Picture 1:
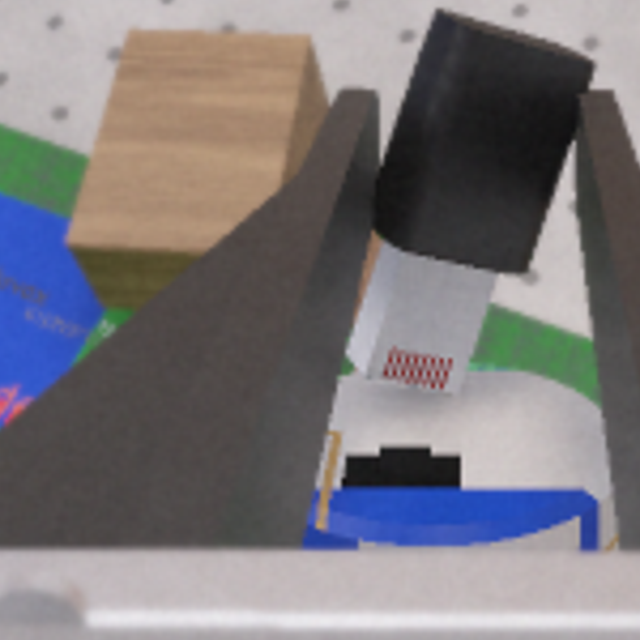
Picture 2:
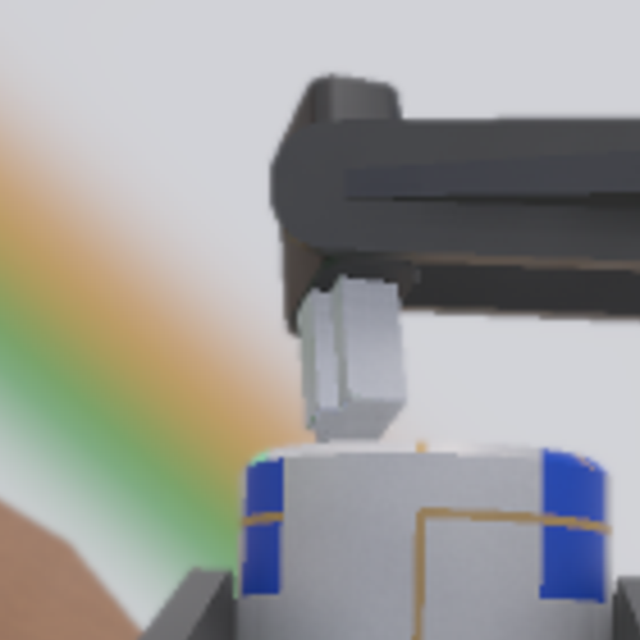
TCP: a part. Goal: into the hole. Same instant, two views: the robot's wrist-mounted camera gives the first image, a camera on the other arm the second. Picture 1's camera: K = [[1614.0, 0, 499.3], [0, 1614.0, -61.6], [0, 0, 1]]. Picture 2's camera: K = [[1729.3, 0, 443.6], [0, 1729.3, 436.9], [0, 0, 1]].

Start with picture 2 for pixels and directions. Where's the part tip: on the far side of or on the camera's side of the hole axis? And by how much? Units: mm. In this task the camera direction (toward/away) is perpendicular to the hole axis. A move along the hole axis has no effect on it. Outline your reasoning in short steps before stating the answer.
Picture 2: tip at [361, 425], hole at [502, 461]
Picture 1: tip at [400, 375], hole at [402, 471]
Let g be the gap along the axis, d the offset away from picture 2's camera, and s the offset to the right in picture 2
s ≈ -15.2 mm
In picture 2 it looks 3.6 mm out along the axis: 0.99 g - 0.13 d - 0.01 s = 3.6
In picture 1 it looks -0.1 mm across the axis (right is positive): 1.0 d - 0.04 s = -0.1
Solving: g = 3.4 mm, d = -0.7 mm
Answer: Camera's side, 0.7 mm

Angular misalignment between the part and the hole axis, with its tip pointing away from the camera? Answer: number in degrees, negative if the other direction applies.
-19

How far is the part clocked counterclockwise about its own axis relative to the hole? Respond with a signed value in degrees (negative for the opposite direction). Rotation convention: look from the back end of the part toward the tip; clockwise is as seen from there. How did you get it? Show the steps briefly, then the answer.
Across its tip, its midline runs from [321, 421] to [399, 429]
Matched to the hole, that would run from [320, 429] to [402, 422]
So it's rolled about 22° counterclockwise
Answer: +22

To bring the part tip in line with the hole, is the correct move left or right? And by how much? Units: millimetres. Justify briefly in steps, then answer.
Tip at [361, 425], hole at [502, 461]
Gap along the axis ≈ 3.5 mm
Pushed straight in, it lands at [360, 457]
Its miss has a component of 142.2 px left
Scale that way ≈ 9.34 px/mm
Offset = 142.2 / 9.34 = 15.2 mm
Answer: Right, 15.2 mm
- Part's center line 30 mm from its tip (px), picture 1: [487, 120]
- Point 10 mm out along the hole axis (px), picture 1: [402, 378]
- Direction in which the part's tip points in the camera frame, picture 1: [-0.32, 0.95, 0.03]
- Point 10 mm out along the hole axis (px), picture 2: [503, 369]
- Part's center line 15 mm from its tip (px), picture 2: [351, 305]
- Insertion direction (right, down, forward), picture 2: [-0.02, 0.99, -0.14]
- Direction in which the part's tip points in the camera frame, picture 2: [0.09, 0.89, -0.45]
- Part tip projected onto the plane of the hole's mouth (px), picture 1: [401, 405]
